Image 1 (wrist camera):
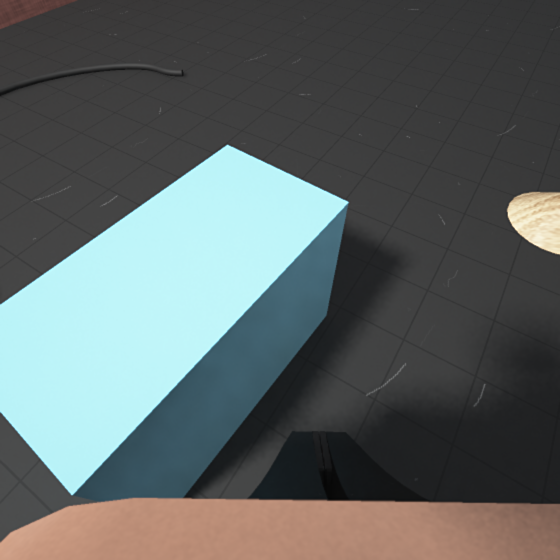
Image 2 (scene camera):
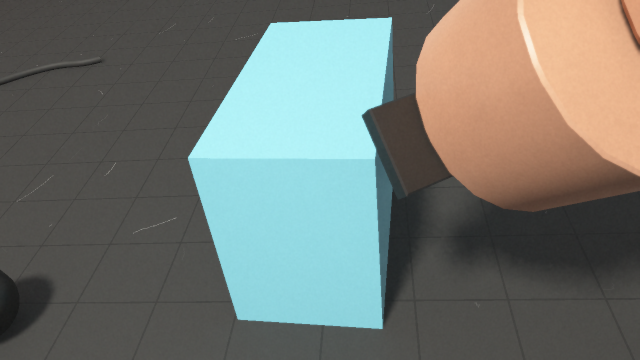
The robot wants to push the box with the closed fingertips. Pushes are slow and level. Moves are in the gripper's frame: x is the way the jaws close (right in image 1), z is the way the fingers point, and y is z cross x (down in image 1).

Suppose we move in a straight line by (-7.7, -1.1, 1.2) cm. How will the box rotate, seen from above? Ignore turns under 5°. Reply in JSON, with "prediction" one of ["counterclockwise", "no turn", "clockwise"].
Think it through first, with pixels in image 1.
The push goes from (318, 446) to (62, 386).
In image 1, it goes mostly left.
The center of mass is at (198, 325). Projected to the push's height, it's at (185, 291).
The push's line passes below the center of mass.
Pushing left, below the center of mass, turns it clockwise.
Answer: {"prediction": "clockwise"}

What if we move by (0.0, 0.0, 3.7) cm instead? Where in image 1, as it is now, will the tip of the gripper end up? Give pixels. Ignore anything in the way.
(309, 383)

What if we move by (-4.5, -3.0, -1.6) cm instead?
(120, 363)

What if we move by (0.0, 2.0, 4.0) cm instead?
(307, 429)
